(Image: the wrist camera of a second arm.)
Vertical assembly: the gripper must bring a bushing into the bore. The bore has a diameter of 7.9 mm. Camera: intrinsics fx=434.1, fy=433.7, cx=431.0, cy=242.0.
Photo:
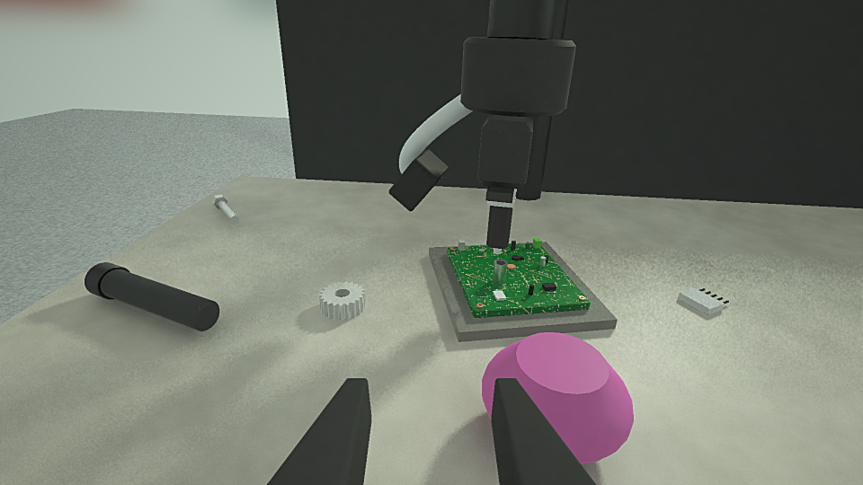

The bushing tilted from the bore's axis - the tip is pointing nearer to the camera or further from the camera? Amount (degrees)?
Can't tell exactly from this view: probably between 11° nearer and 24° further. A closer look or another angle would help.
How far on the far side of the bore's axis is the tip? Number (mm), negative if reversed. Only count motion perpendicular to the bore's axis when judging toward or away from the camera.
0
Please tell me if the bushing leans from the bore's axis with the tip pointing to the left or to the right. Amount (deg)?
Unclear from this view: somewhere between 23° left and 12° right. A closer look or another angle would help.
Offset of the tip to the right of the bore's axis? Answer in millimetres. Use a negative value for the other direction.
-4
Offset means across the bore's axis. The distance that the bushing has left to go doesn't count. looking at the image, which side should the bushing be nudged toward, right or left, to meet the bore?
right
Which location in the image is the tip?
(497, 252)
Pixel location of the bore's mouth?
(500, 262)
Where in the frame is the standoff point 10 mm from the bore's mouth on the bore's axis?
(502, 251)
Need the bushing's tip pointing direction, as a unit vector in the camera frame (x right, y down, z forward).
[-0.03, 0.90, 0.44]
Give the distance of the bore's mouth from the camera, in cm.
34.8 cm
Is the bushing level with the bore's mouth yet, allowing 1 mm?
No
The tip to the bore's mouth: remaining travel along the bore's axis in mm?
8 mm
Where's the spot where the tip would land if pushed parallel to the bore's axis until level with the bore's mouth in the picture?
(496, 261)
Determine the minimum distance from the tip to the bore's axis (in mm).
4
